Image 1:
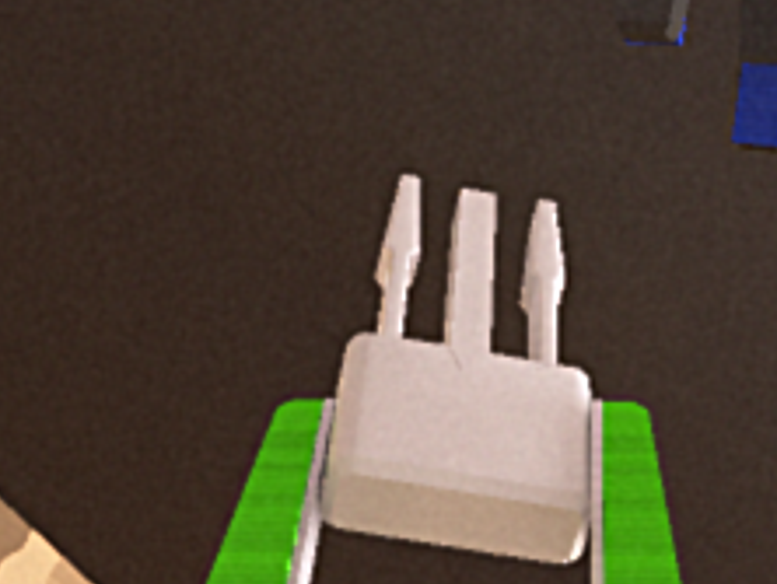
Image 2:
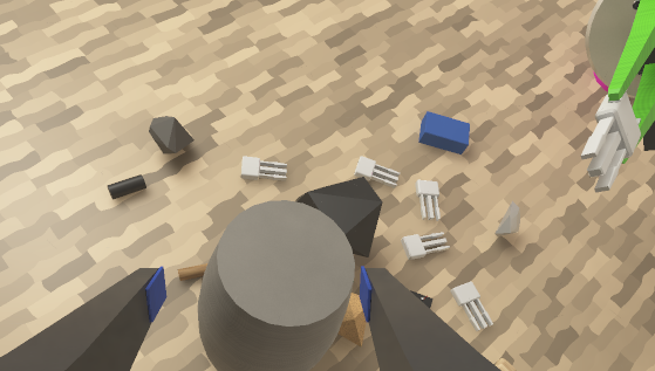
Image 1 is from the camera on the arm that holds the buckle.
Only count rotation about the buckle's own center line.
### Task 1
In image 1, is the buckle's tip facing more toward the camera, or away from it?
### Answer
Away

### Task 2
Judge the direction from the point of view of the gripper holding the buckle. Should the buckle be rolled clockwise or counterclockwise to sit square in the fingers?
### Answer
Counterclockwise

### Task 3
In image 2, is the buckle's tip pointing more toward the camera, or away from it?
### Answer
Toward

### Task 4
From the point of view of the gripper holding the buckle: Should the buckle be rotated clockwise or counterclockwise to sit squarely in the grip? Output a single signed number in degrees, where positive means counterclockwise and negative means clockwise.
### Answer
12.9

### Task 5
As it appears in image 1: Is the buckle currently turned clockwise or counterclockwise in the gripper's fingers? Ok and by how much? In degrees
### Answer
Clockwise, 12.9°
